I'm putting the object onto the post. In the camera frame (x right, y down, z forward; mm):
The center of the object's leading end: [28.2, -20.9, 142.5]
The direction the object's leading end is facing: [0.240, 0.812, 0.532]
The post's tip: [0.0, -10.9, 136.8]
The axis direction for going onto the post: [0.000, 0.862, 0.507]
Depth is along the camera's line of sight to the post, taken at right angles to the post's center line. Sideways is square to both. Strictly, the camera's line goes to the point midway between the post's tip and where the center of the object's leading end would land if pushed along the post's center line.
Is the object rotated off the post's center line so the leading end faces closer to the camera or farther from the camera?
Farther
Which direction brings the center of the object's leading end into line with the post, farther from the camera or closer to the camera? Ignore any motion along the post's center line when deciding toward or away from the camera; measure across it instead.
Closer
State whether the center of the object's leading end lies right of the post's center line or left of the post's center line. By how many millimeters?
Right, 26.9 mm
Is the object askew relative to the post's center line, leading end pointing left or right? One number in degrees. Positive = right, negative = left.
13
